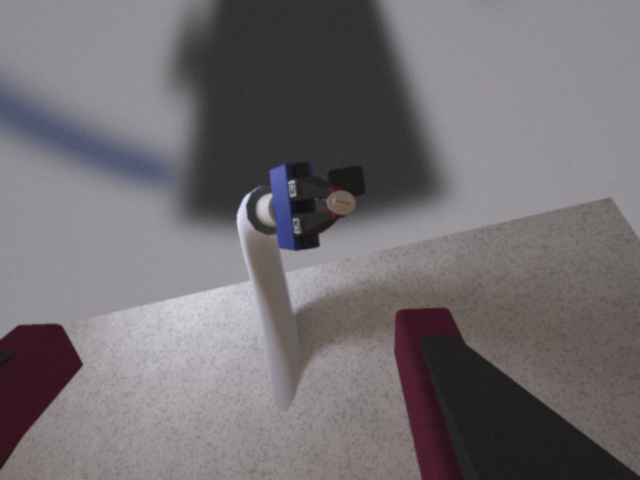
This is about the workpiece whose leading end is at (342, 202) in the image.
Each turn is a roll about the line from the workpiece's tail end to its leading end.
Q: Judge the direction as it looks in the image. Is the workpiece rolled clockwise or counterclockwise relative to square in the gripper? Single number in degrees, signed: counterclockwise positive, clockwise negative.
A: -18

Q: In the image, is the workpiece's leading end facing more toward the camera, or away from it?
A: toward
